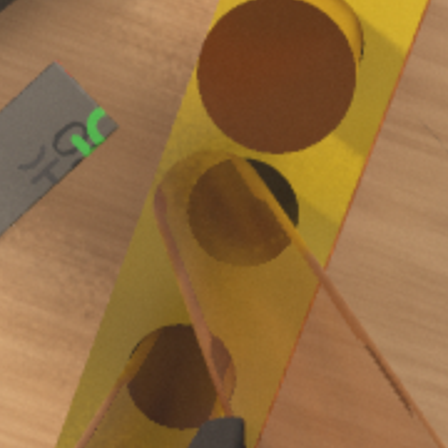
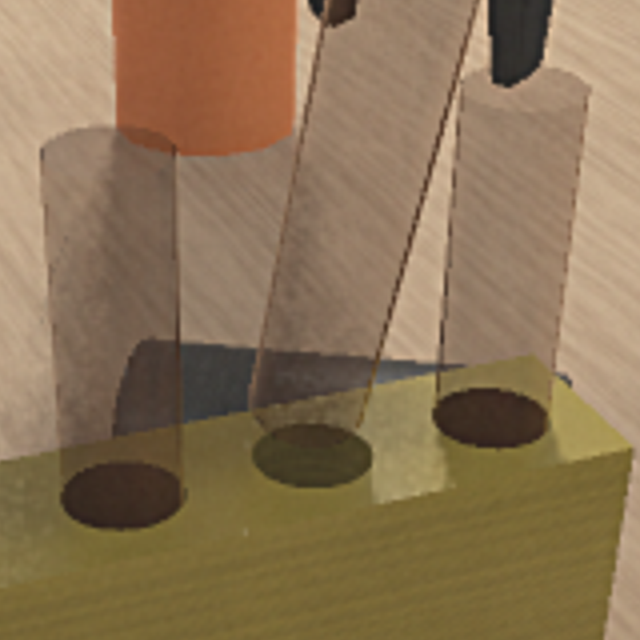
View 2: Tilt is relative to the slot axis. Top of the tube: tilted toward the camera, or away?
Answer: Toward
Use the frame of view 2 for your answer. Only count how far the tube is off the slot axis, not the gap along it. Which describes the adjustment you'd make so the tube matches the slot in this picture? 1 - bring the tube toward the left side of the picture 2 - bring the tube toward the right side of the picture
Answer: 2
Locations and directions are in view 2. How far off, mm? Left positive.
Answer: 1 mm
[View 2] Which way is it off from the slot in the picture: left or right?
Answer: Left
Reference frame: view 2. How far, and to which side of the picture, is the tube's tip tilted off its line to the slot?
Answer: 8° to the left
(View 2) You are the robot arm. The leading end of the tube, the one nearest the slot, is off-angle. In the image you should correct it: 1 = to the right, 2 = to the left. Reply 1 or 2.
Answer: 1
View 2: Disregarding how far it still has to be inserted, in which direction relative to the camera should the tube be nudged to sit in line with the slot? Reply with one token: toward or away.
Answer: toward
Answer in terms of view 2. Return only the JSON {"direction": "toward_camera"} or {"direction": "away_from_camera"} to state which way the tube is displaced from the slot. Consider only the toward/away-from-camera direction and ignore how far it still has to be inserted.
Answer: {"direction": "away_from_camera"}
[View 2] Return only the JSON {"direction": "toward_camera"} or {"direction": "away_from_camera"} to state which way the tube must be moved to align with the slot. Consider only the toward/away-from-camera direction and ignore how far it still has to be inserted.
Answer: {"direction": "toward_camera"}
